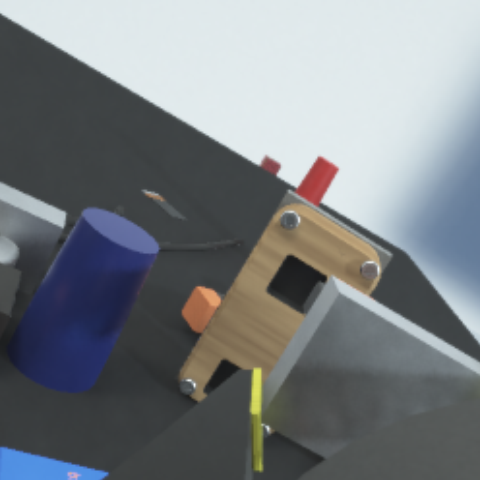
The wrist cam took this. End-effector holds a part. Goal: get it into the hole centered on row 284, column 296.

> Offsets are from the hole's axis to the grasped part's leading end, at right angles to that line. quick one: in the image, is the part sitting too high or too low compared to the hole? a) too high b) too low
b

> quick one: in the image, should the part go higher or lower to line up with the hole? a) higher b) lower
a

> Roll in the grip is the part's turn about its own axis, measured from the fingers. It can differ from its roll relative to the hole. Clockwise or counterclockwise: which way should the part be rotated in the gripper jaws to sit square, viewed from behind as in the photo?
Counterclockwise

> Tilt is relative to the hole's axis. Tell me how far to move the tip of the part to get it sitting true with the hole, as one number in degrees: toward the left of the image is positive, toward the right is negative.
-7°

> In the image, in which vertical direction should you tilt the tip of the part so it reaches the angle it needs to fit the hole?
Up

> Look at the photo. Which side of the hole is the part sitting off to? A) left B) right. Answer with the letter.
B
